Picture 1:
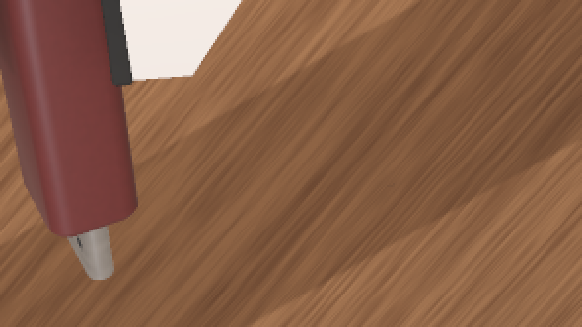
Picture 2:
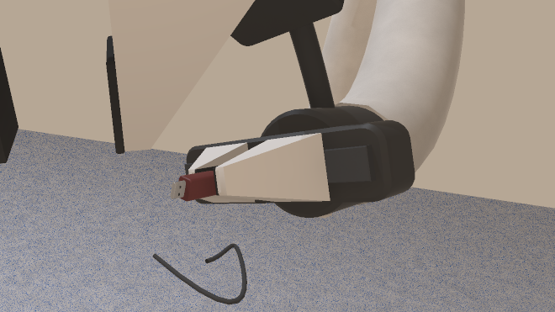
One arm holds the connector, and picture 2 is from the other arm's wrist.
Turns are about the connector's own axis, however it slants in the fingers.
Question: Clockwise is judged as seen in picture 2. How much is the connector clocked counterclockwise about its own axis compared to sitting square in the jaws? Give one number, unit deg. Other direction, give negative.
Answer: -23
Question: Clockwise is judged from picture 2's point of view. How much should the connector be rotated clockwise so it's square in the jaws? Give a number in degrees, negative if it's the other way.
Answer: -23
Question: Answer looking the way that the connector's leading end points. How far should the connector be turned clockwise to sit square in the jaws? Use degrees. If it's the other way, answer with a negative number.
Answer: 23
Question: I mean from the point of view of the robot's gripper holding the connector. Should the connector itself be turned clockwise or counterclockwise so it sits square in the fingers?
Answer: Clockwise
